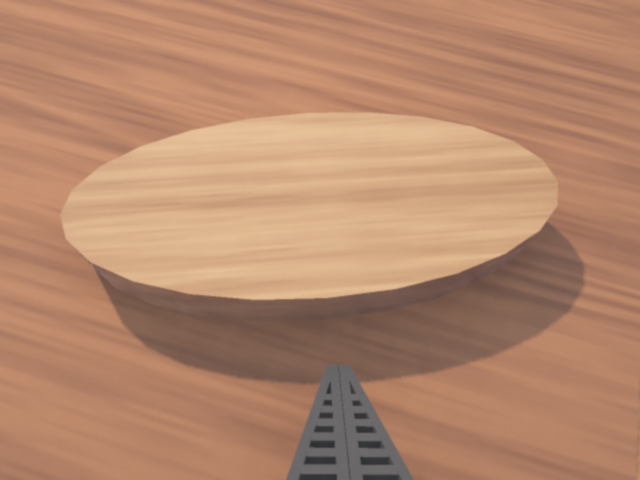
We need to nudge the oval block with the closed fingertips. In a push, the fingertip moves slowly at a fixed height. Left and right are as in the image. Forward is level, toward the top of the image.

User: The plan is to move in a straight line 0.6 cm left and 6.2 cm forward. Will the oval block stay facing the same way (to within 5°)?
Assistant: Yes.

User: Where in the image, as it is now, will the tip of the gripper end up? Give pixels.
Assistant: [318, 213]

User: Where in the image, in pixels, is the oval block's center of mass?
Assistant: [315, 214]

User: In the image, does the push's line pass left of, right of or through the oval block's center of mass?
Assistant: Through it

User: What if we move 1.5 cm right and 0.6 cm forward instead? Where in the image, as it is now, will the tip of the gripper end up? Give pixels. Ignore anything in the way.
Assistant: [381, 369]
